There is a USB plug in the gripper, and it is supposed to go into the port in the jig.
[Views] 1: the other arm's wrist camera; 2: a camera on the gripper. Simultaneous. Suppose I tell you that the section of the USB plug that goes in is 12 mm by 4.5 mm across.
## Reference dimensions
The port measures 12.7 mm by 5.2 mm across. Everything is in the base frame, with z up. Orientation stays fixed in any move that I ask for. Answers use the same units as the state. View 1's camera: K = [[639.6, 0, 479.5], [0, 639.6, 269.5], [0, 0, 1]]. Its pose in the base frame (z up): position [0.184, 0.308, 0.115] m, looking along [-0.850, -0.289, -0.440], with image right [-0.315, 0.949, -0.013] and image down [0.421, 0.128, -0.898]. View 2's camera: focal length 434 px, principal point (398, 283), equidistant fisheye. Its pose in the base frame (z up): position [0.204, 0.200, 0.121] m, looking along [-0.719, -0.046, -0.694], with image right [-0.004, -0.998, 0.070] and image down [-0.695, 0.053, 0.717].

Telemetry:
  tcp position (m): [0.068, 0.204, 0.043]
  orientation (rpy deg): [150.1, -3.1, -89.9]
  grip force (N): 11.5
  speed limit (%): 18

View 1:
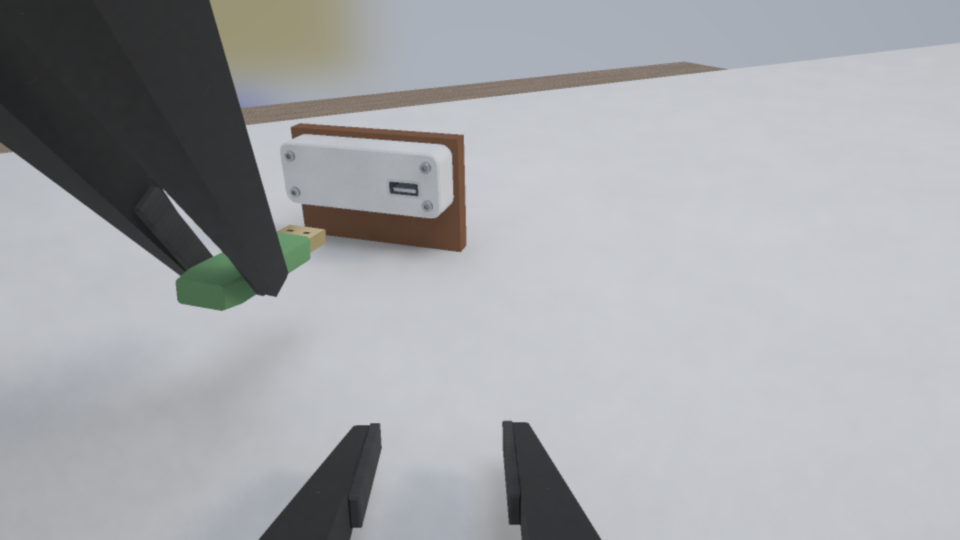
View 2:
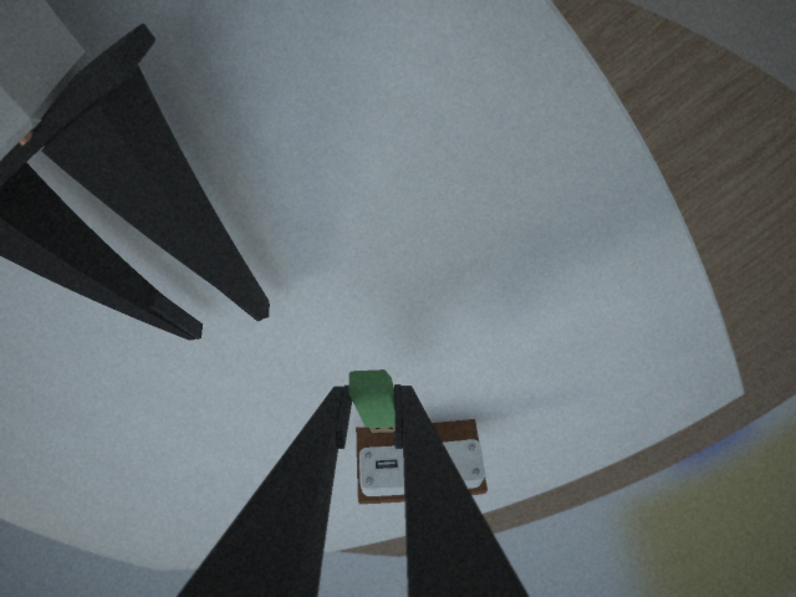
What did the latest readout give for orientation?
[150.1, -3.1, -89.9]

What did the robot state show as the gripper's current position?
[0.068, 0.204, 0.043]

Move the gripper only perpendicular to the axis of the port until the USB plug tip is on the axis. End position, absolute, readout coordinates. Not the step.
[0.068, 0.205, 0.036]

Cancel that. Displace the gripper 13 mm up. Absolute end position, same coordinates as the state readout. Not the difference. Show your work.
Now at [0.068, 0.204, 0.043]
Move by [0.000, 0.000, 0.013]
x: 0.068 + 0.000 = 0.068
y: 0.204 + 0.000 = 0.204
z: 0.043 + 0.013 = 0.056
Answer: [0.068, 0.204, 0.056]
